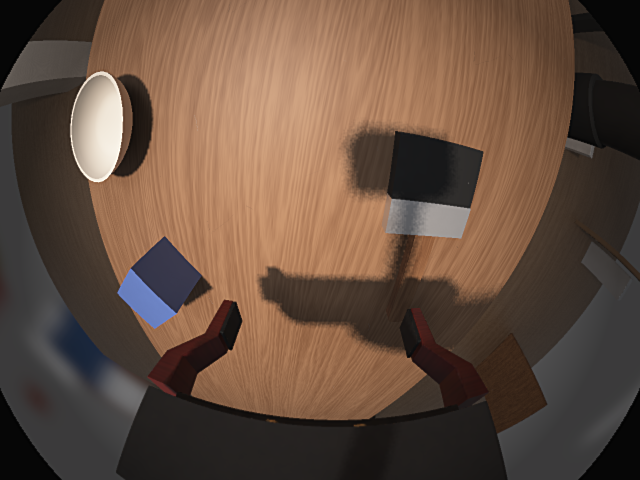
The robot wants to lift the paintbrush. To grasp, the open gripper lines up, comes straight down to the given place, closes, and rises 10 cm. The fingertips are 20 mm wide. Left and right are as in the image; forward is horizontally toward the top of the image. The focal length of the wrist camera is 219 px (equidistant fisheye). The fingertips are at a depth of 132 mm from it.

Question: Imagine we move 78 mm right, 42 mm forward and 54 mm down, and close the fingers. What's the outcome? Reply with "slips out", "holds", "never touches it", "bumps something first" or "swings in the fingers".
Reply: holds

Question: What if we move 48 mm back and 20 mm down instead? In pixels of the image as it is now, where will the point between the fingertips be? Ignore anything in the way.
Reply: [321, 335]

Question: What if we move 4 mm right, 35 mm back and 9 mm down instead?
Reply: [326, 337]
